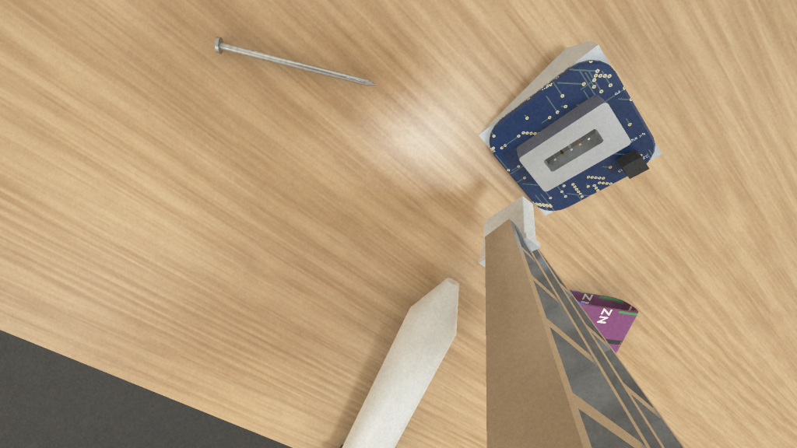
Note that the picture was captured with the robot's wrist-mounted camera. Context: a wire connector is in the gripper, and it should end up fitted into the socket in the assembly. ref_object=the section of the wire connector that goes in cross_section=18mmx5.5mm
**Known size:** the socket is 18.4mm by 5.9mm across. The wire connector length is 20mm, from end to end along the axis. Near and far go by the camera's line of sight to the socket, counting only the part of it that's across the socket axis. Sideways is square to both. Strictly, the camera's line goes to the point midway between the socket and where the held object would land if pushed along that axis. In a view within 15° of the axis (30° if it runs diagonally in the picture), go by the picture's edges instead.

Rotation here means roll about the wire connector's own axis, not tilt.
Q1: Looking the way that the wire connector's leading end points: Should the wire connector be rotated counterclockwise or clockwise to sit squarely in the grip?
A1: clockwise
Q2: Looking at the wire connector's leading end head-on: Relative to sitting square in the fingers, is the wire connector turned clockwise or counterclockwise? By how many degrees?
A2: clockwise, 7°
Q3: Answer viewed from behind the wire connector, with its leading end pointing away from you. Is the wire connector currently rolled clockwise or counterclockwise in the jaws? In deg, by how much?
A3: counterclockwise, 7°
